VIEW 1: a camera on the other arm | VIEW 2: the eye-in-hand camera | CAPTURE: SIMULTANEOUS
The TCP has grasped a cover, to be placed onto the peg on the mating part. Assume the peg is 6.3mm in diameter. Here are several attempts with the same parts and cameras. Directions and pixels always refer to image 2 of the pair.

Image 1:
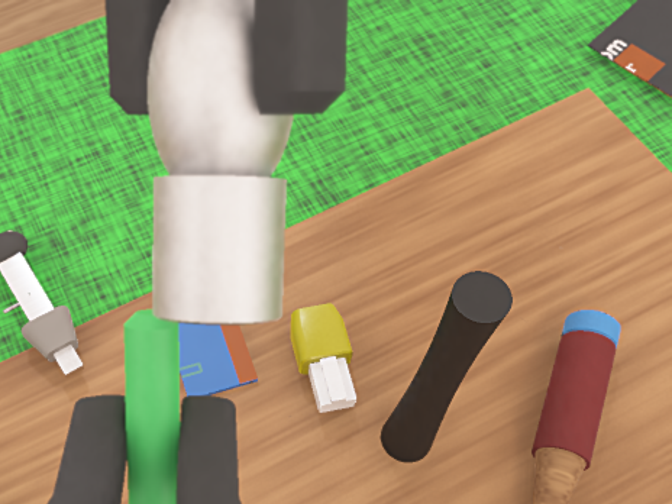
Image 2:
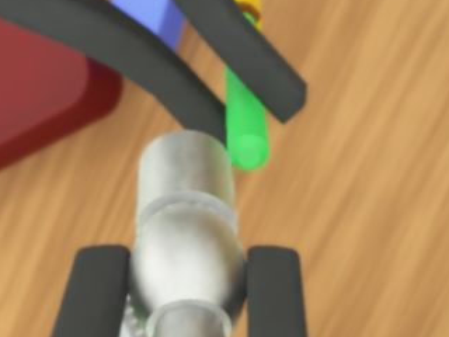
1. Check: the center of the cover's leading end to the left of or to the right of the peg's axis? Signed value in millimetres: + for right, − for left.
-9.5

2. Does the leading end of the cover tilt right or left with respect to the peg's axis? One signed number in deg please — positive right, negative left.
-2

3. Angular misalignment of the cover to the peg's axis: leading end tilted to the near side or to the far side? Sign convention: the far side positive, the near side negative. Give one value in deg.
-3
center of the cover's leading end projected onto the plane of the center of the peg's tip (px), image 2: (185, 165)
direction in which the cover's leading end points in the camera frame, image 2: [-0.05, -0.62, 0.79]

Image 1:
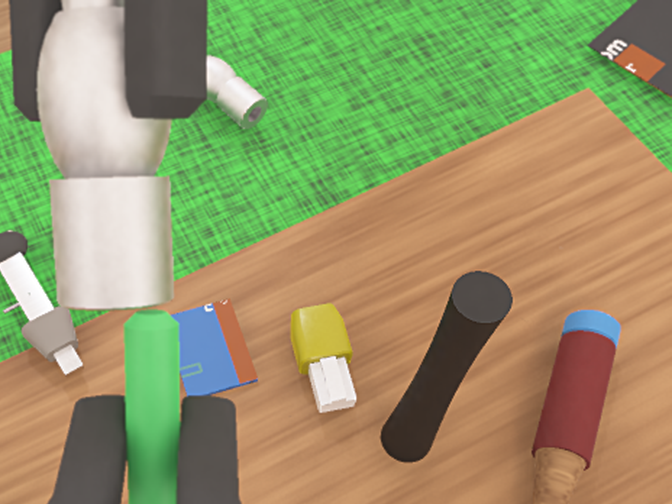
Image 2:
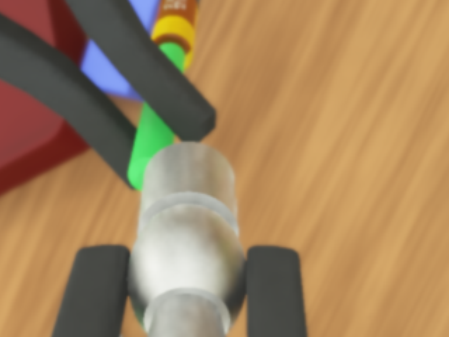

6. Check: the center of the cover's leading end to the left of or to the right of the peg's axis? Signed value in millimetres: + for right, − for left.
6.2

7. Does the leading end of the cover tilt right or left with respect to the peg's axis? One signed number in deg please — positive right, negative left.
-2

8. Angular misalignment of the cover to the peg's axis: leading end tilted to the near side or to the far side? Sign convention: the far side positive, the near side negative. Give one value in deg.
0
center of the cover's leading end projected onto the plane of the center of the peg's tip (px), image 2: (189, 179)
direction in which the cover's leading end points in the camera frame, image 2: [-0.03, -0.52, 0.85]

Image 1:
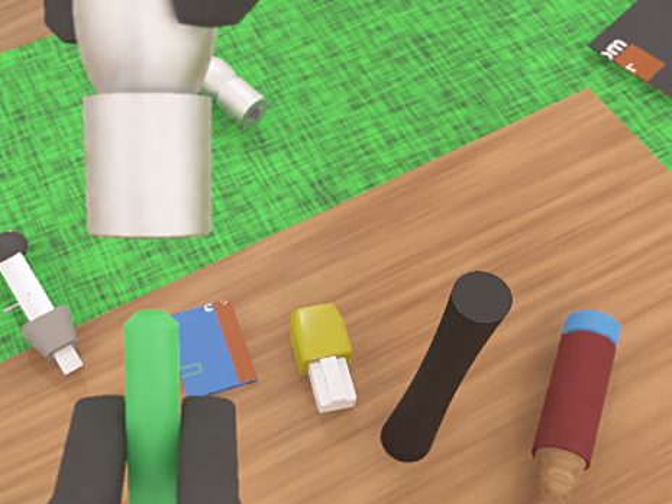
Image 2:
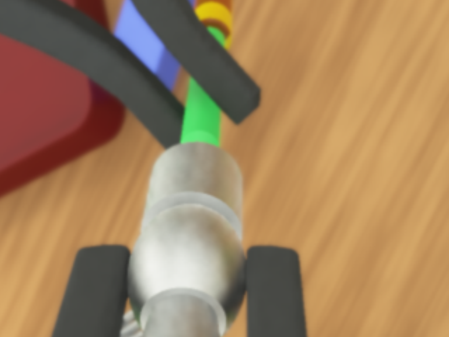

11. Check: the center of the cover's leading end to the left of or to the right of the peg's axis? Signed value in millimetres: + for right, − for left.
0.0

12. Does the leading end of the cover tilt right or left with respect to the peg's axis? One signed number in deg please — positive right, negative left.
0

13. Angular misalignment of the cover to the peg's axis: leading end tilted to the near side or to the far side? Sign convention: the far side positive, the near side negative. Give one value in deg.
0
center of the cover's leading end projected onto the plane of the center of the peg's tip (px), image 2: (199, 152)
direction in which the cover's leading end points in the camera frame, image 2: [0.02, -0.52, 0.85]
